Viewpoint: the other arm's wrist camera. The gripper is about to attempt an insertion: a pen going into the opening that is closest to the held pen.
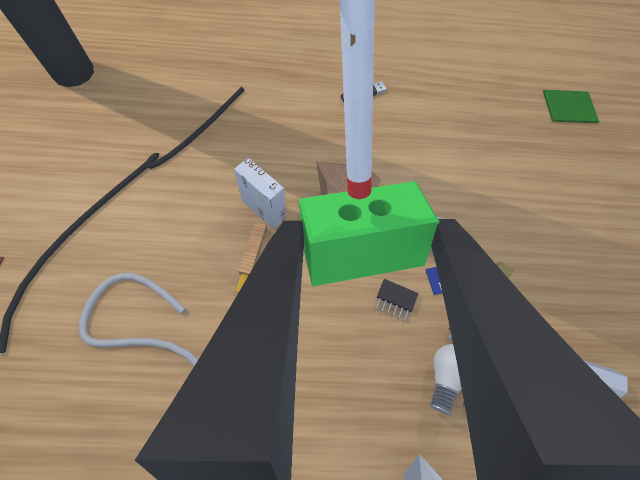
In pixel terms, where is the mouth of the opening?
[350, 212]

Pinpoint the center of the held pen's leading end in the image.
[359, 193]

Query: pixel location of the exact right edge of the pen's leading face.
[368, 193]

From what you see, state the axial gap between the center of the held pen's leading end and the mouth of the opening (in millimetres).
11.2

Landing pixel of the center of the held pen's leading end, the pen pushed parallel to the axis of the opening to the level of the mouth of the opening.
[357, 214]

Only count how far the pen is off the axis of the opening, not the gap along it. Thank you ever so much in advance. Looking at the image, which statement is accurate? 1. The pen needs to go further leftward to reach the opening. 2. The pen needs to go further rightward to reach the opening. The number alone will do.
1

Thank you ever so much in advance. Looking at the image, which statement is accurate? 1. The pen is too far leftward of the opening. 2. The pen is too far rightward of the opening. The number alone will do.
2

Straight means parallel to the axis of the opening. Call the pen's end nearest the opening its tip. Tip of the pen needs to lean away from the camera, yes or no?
Yes

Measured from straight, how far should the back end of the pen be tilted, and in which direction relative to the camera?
2°, toward the camera

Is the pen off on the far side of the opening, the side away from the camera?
No

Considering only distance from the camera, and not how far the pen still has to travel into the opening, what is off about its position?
It is too close to the camera

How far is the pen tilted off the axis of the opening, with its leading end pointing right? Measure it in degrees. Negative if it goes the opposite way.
4

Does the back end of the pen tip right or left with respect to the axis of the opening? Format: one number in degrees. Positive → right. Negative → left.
-4

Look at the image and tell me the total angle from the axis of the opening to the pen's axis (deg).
5
